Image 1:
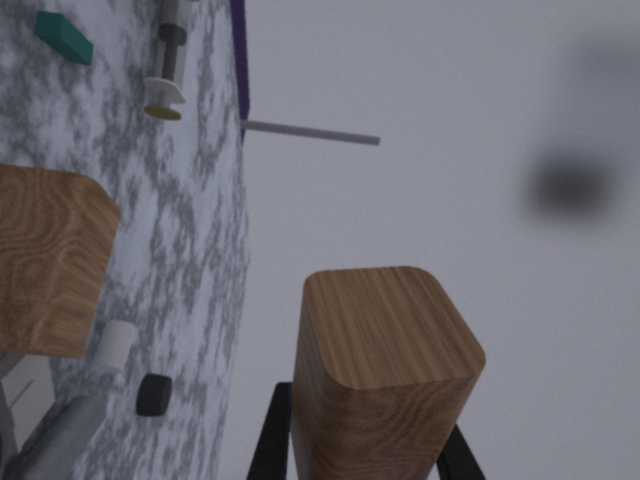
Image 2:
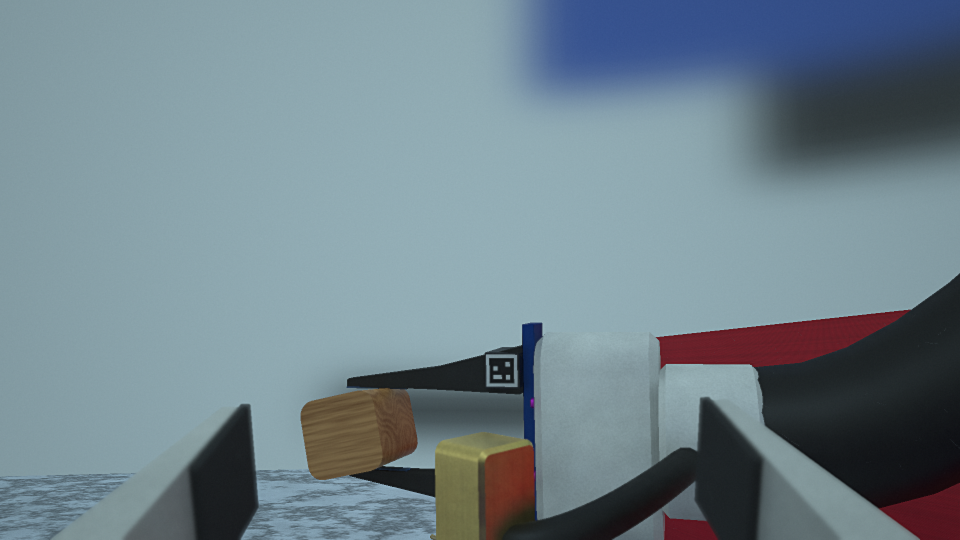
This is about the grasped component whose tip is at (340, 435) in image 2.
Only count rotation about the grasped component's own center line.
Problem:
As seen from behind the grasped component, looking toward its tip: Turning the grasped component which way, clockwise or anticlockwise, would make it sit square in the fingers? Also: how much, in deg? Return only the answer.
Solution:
12 degrees anticlockwise
